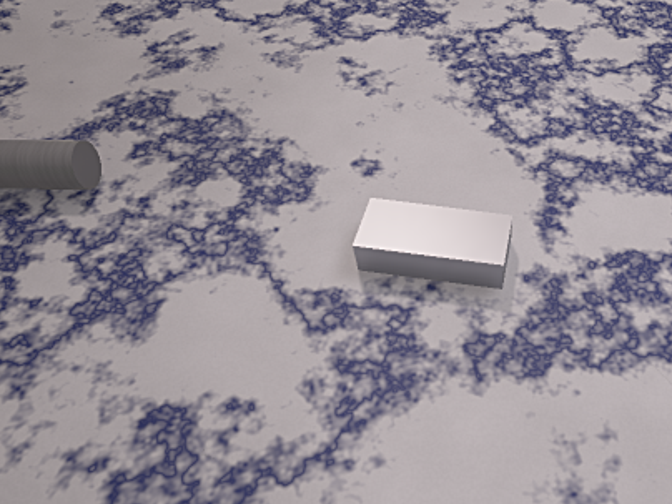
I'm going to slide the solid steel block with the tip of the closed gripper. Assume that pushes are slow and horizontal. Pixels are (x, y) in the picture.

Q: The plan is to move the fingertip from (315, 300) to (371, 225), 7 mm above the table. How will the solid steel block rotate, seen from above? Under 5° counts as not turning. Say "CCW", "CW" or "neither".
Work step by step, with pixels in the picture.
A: In the picture, it goes mostly up.
The center of mass is at (435, 242).
The push's line passes left of the center of mass.
Pushing up, left of the center of mass, turns it clockwise.
Answer: CW
